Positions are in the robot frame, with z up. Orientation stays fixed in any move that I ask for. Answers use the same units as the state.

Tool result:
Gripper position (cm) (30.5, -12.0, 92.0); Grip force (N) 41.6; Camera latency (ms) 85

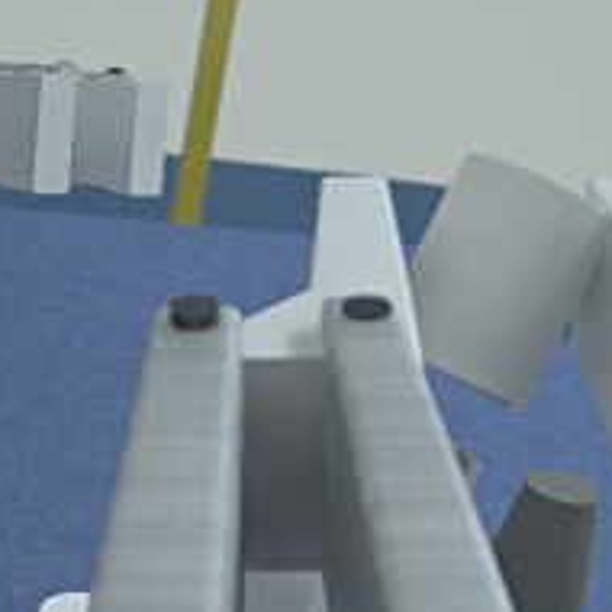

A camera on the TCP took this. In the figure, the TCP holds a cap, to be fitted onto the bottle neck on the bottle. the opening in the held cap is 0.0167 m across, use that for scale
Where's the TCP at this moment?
(30.5, -12.0, 92.0)
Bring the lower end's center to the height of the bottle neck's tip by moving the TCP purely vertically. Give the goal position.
(30.5, -12.0, 90.9)
